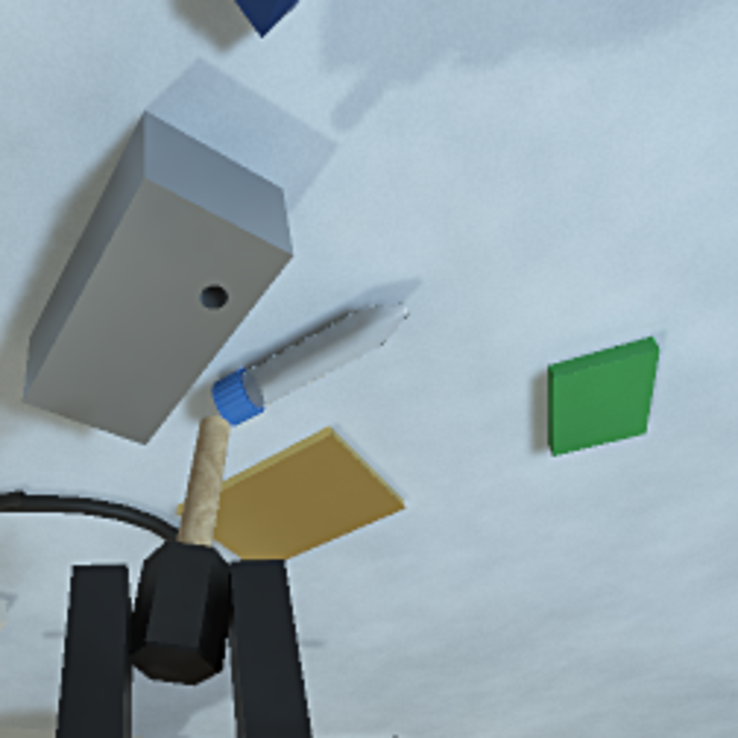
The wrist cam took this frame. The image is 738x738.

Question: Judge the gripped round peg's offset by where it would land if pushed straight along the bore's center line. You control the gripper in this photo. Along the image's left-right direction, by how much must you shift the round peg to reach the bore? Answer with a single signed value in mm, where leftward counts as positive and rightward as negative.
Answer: -1.6 mm
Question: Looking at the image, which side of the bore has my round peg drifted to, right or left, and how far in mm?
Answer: Left, 1.6 mm
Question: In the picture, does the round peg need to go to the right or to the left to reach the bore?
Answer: It needs to go to the right.
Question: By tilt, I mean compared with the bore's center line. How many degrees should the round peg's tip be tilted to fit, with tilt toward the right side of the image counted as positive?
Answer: -11°
